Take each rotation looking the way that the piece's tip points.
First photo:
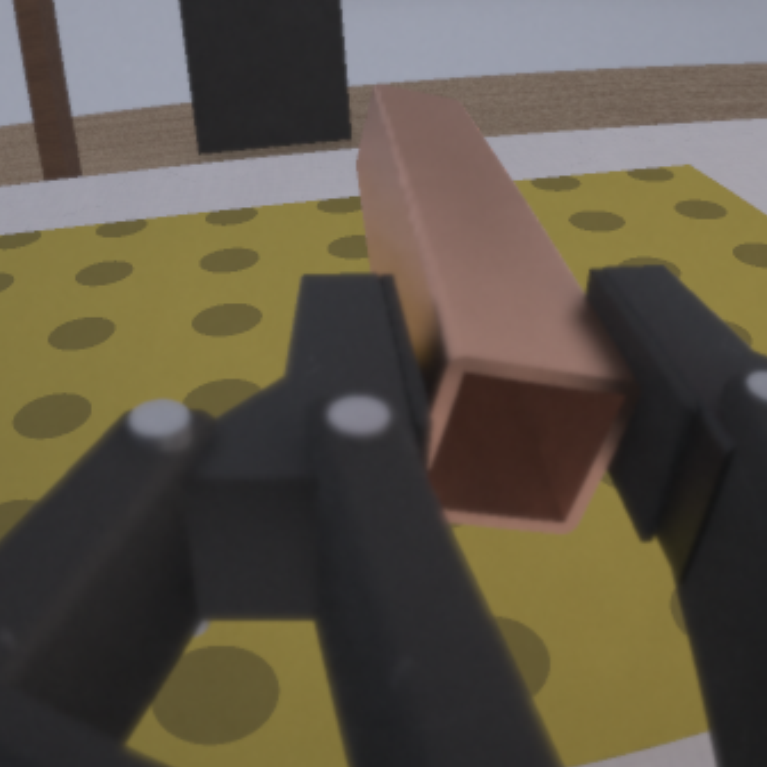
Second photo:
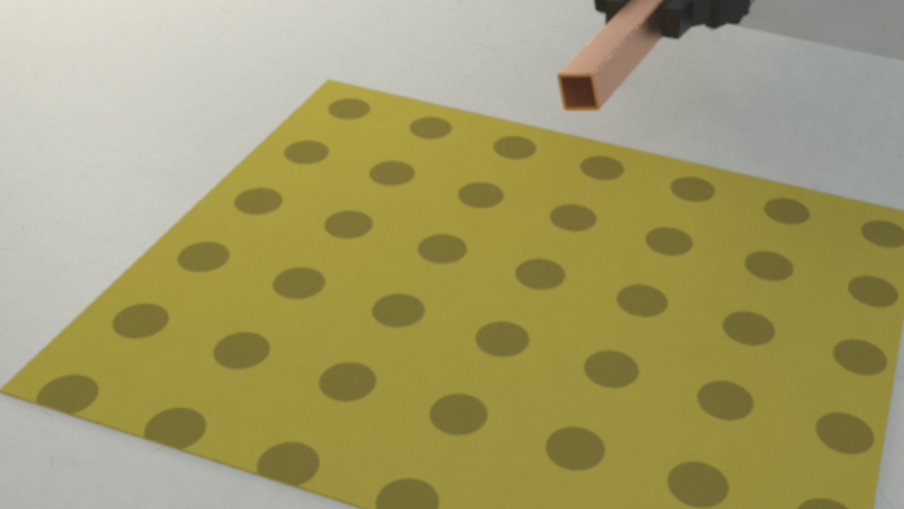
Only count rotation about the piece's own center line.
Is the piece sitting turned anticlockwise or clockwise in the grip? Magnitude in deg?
clockwise, 11°
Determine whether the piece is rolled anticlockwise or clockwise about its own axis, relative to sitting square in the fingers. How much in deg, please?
clockwise, 11°
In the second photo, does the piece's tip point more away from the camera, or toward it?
toward
